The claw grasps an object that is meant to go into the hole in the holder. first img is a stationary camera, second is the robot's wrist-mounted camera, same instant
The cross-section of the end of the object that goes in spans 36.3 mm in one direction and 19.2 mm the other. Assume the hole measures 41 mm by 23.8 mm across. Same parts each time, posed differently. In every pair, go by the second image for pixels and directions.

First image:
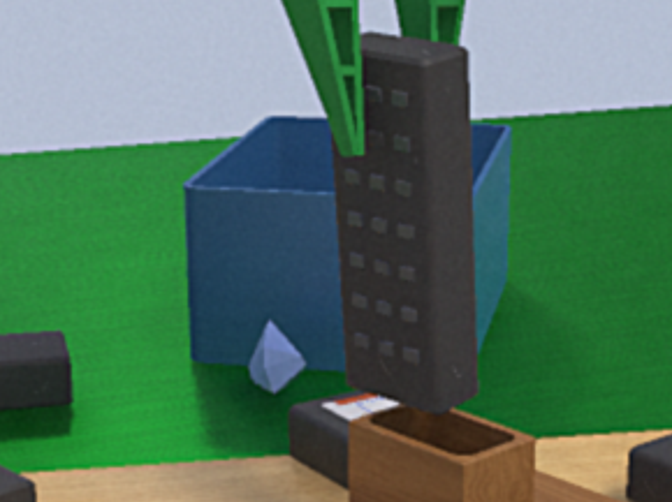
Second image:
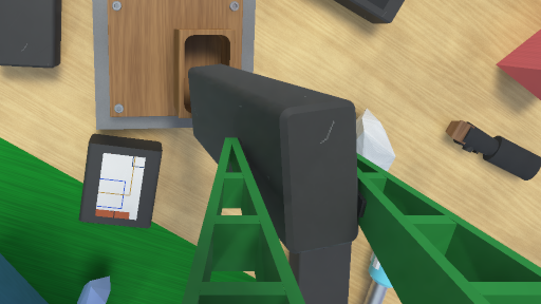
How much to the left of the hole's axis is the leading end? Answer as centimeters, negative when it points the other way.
0.03

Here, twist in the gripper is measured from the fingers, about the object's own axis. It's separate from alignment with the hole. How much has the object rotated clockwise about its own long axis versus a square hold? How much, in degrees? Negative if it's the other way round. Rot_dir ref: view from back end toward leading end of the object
-6

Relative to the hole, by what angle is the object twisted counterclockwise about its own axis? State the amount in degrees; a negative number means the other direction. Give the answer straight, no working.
5

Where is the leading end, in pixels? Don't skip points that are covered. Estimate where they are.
(208, 101)

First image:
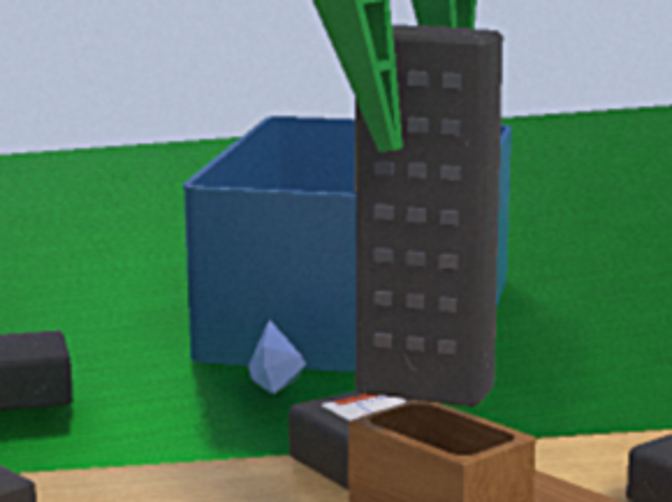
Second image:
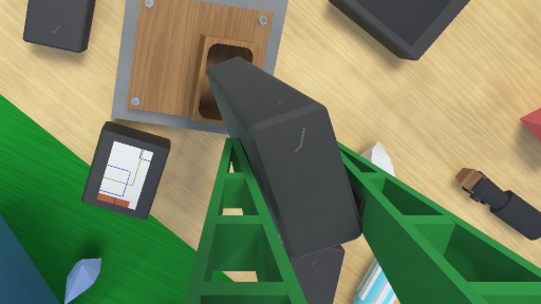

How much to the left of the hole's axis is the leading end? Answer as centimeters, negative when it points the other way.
-0.28

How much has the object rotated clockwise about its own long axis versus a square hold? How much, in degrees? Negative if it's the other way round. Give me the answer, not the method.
-20

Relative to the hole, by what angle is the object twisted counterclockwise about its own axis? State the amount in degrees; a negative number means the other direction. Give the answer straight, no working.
29

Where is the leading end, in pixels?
(234, 94)

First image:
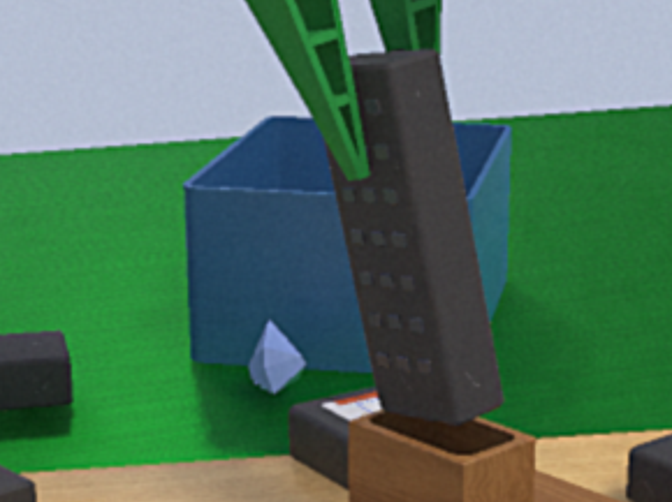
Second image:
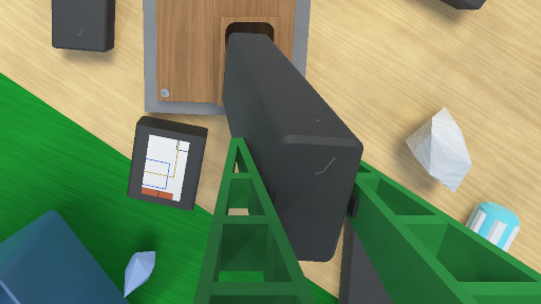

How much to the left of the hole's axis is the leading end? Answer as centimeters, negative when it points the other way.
0.22

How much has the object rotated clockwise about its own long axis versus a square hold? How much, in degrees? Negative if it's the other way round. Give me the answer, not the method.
3

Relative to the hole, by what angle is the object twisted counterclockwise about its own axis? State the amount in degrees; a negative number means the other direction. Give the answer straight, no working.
-4

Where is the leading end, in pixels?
(244, 68)

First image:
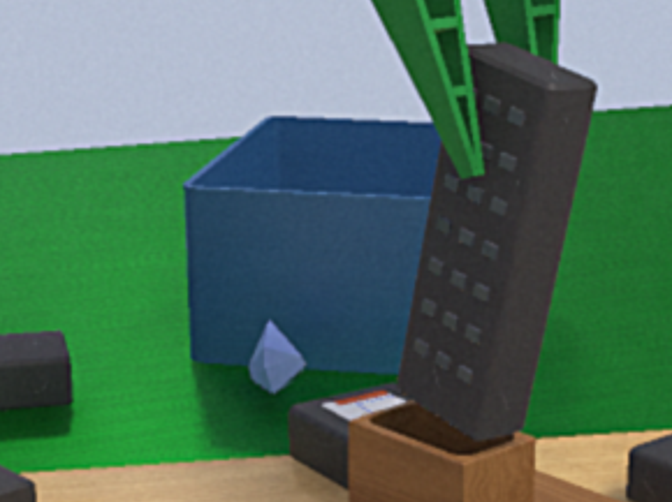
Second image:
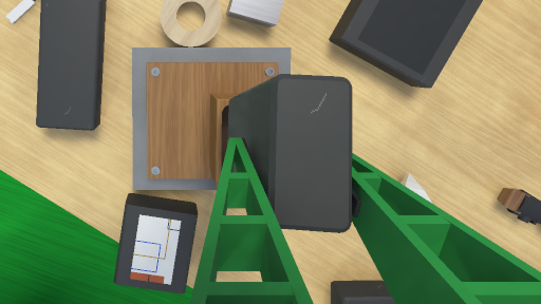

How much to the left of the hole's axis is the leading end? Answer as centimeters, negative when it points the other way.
0.03

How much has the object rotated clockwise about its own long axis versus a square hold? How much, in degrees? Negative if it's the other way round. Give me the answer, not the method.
3

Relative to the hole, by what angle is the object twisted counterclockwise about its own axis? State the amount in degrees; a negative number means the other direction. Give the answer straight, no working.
-3

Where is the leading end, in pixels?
(246, 133)

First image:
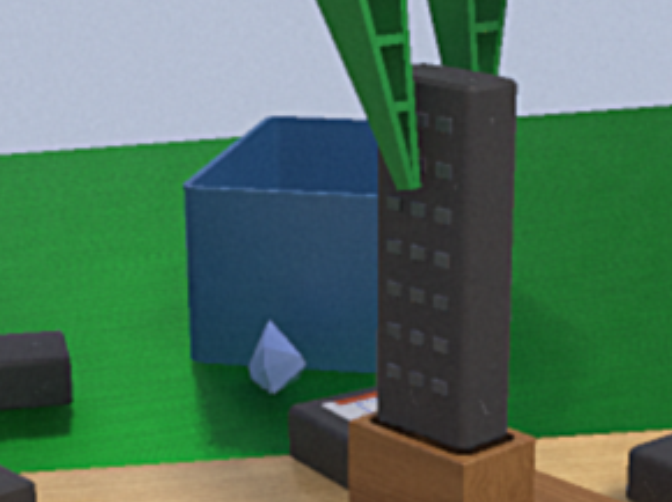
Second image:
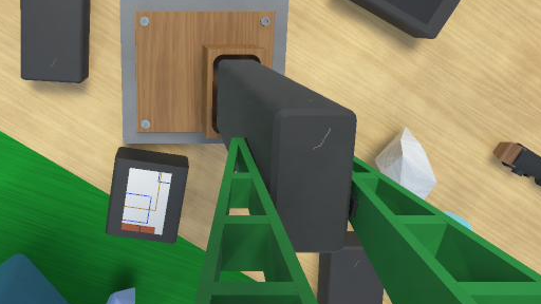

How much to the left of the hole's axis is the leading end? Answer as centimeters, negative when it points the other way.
0.00

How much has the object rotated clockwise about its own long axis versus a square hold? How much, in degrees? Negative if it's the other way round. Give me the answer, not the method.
0

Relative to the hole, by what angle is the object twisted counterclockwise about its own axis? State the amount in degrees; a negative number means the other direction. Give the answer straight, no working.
0

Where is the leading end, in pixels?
(236, 95)

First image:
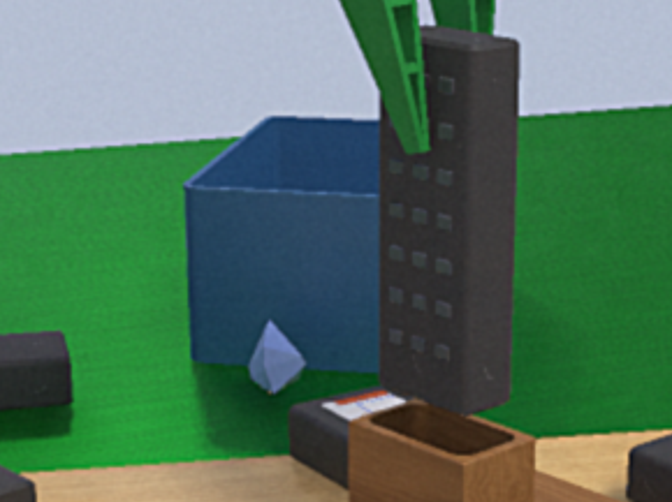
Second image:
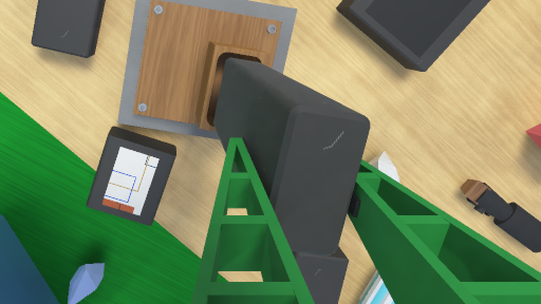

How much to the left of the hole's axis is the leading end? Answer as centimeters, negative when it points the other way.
0.00

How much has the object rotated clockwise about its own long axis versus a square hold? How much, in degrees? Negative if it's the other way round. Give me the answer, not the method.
10

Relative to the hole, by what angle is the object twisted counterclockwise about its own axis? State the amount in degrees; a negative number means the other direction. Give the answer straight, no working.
0

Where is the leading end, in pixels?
(237, 95)
